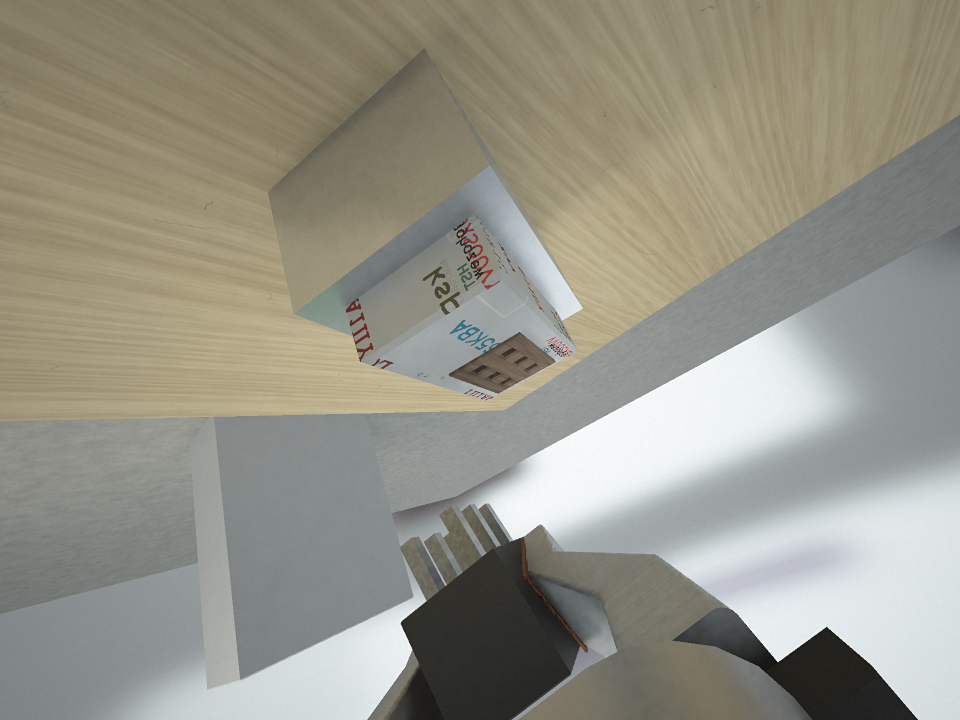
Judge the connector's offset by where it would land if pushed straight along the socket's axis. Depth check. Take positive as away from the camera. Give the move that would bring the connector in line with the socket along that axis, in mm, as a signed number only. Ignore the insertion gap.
+28.1
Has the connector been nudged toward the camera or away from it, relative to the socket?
Toward it
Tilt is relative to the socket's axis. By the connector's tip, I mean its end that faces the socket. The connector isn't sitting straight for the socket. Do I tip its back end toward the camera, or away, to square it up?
Away
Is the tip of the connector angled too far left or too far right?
Too far left
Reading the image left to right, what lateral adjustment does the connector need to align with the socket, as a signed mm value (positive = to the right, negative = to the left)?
+33.6 mm
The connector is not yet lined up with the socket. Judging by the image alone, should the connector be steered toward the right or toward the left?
Toward the right
